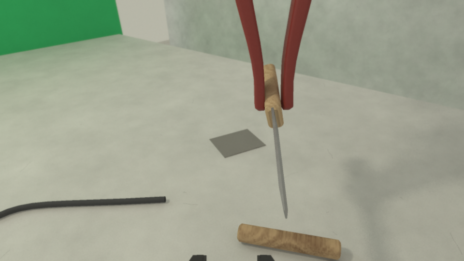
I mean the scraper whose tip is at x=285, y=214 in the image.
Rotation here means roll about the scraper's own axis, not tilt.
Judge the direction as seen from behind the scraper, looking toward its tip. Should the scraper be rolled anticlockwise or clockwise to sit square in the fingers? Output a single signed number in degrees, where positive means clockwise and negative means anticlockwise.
-12
